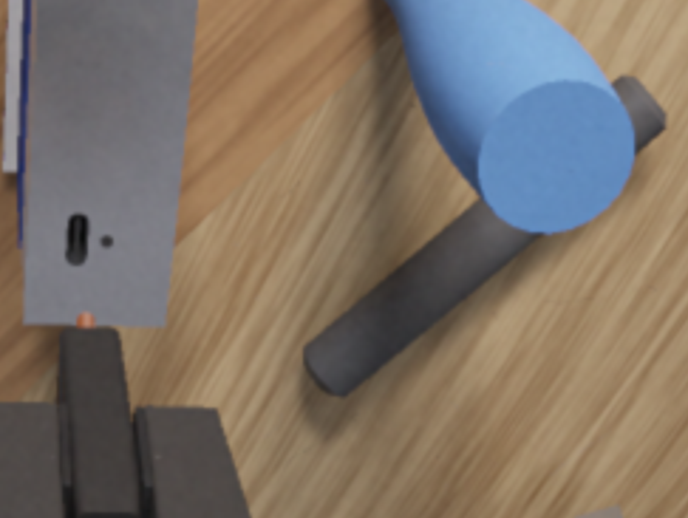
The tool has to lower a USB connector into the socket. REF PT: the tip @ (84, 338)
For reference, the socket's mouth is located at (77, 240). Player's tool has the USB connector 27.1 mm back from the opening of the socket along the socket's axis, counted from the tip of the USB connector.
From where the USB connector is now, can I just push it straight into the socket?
Yes. It's lined up and straight, so slide it straight in.

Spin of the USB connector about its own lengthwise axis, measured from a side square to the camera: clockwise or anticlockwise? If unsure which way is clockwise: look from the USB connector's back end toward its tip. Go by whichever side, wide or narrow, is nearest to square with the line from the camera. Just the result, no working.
clockwise
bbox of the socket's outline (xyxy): [65, 213, 89, 265]
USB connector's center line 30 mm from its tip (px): (98, 480)
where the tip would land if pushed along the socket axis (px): (75, 239)
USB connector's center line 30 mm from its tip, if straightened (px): (96, 480)
